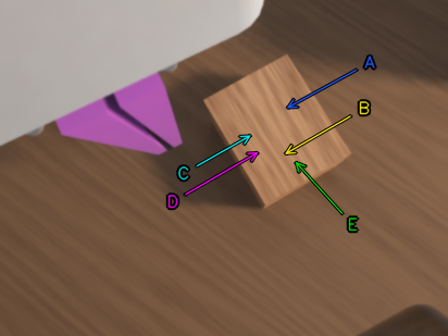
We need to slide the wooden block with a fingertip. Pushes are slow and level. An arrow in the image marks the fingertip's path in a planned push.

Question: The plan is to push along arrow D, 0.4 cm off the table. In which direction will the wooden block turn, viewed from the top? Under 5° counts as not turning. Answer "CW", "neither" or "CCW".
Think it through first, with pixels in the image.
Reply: The push goes from (185, 194) to (257, 152).
In the image, it goes mostly right.
The center of mass is at (274, 135). Projected to the push's height, it's at (273, 141).
The push's line passes through the center of mass.
Pushing right, through the center of mass, slides it with almost no turn.
Answer: neither
